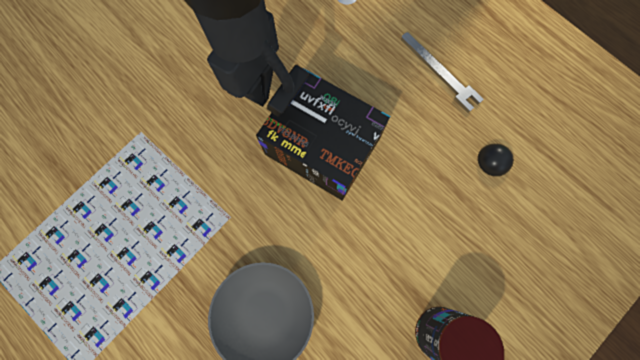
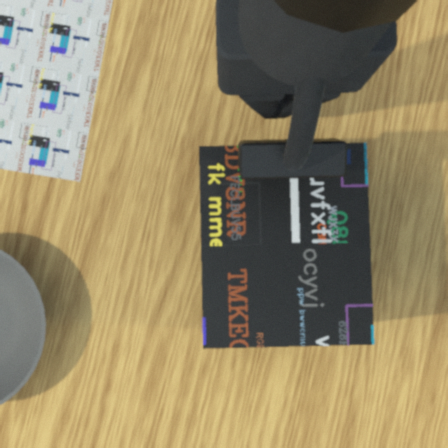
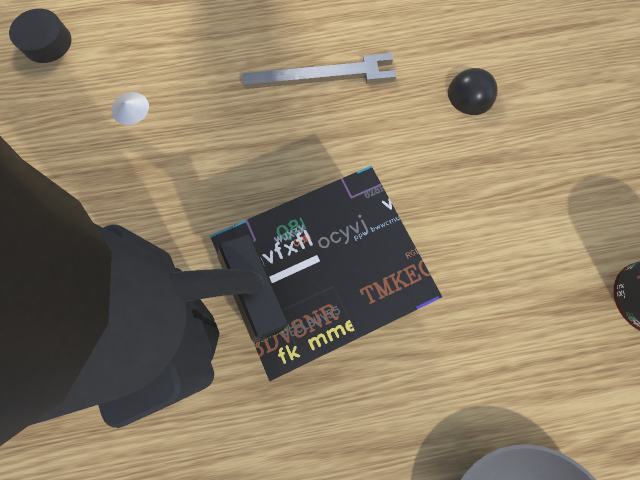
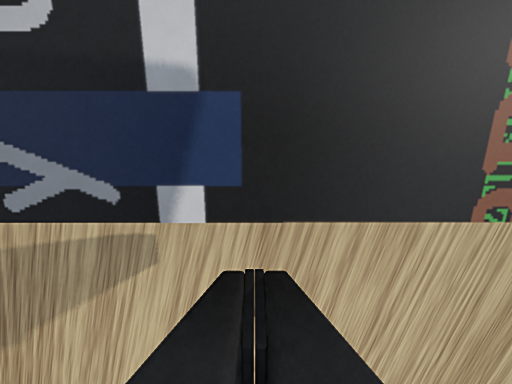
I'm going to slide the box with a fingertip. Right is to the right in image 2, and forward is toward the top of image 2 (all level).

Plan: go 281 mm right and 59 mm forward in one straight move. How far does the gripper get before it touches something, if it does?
All the way
